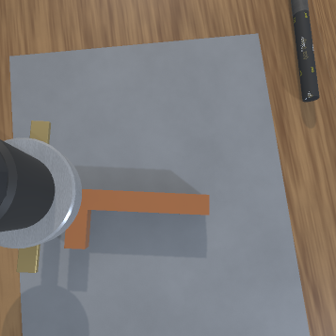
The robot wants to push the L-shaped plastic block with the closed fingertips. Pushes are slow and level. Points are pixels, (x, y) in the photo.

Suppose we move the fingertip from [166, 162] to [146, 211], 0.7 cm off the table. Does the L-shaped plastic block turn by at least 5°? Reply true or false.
true
